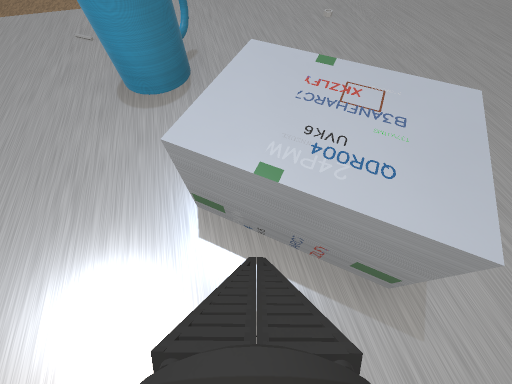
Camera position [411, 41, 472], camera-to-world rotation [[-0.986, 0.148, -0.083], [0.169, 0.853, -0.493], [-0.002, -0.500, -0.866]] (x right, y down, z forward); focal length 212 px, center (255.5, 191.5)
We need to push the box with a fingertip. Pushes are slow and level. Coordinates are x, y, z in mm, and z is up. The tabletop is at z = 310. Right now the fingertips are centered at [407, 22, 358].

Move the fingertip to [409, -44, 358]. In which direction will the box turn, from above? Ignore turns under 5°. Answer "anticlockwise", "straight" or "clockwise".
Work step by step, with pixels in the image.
The push goes from [256, 270] to [237, 167].
In the image, it goes mostly up.
The center of mass is at [316, 157]. Projected to the push's height, it's at [319, 149].
The push's line passes left of the center of mass.
Pushing up, left of the center of mass, turns it clockwise.
Answer: clockwise
